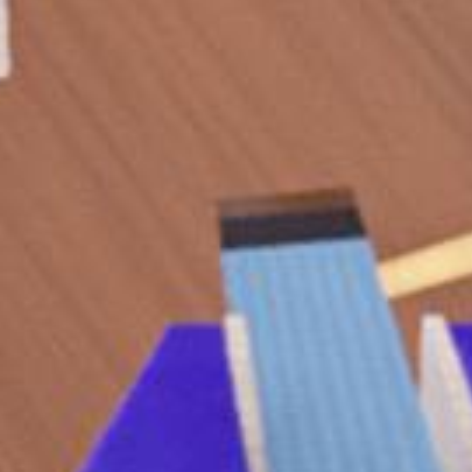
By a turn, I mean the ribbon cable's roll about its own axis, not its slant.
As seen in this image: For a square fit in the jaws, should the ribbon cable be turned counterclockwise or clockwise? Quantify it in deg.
clockwise, 6°
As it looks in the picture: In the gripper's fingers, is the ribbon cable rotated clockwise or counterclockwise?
counterclockwise
